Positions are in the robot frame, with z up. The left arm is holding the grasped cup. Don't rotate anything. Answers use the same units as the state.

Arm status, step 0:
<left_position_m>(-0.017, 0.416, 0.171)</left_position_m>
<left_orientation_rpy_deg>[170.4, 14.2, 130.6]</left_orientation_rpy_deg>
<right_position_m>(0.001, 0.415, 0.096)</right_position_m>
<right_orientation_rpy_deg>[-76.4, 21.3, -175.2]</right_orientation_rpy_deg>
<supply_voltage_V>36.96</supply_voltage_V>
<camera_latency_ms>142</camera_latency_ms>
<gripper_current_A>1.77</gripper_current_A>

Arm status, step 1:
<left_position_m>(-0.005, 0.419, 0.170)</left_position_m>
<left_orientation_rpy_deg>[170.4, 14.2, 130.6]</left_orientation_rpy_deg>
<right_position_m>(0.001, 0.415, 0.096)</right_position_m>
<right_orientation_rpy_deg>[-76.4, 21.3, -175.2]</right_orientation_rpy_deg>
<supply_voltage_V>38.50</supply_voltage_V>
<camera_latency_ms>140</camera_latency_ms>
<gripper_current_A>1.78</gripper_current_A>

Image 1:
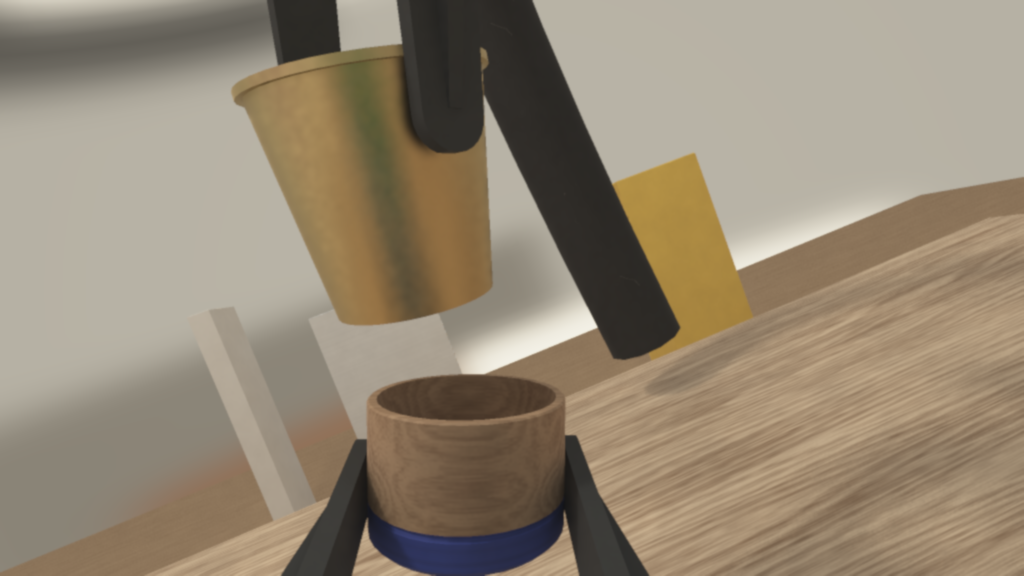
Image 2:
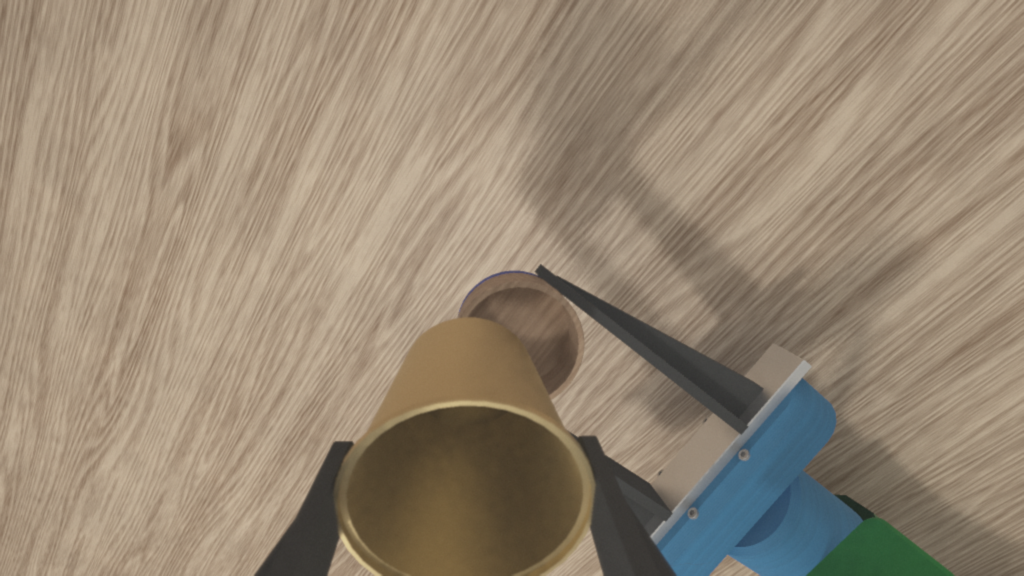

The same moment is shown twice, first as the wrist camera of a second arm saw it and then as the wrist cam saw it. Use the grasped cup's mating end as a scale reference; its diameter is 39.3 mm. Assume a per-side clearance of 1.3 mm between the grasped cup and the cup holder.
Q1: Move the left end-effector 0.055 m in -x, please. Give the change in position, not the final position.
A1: (-0.055, 0.000, 0.000)
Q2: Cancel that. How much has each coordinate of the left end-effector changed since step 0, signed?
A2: (0.012, 0.003, -0.001)
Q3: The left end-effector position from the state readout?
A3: (-0.005, 0.419, 0.170)
